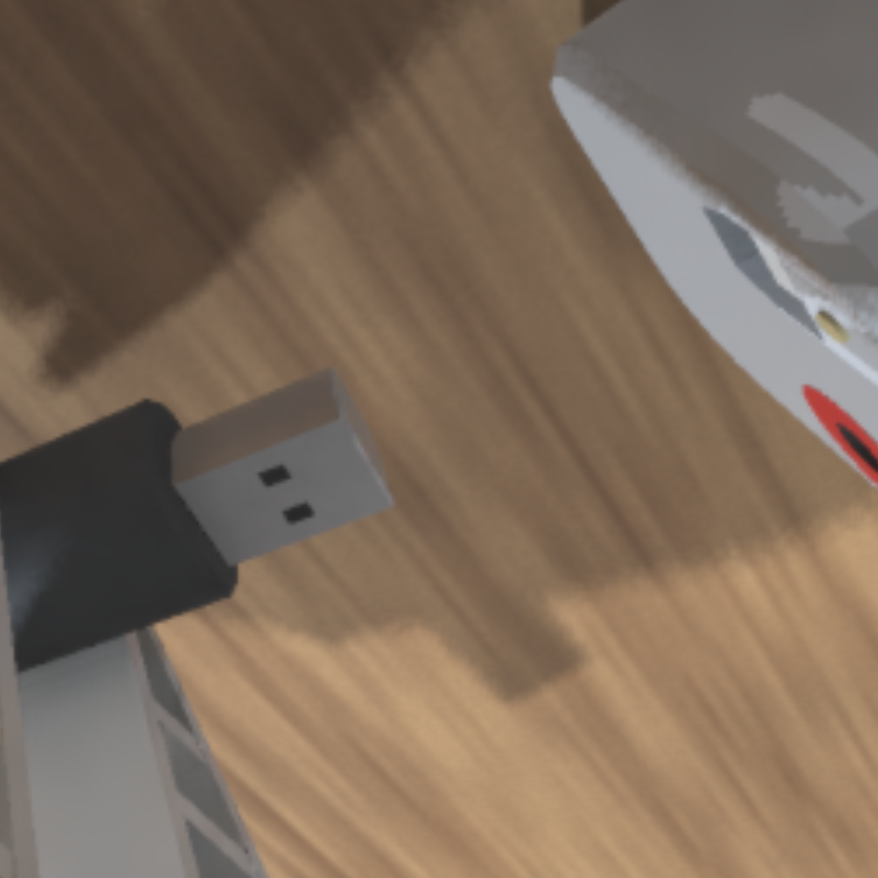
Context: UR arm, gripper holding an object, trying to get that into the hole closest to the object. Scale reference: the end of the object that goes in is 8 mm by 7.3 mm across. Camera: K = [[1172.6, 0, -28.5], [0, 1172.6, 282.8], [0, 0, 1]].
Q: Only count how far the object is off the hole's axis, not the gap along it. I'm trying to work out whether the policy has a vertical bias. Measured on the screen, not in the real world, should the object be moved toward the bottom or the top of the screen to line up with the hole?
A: Bottom

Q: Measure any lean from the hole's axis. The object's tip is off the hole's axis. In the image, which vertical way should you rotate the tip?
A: Up
